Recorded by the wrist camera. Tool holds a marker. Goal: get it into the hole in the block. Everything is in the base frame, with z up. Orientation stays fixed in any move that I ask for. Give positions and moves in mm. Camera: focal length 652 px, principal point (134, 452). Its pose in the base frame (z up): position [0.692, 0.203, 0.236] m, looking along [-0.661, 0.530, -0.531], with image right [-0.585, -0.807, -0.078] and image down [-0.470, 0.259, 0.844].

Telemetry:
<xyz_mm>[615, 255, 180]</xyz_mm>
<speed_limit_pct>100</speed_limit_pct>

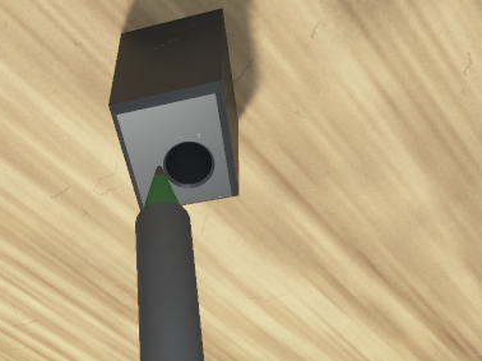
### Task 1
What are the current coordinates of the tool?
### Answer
[615, 255, 180]
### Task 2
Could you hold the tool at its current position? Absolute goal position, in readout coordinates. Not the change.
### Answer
[615, 255, 180]
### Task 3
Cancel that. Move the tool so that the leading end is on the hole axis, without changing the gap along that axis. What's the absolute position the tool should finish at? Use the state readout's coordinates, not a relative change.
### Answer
[592, 263, 180]
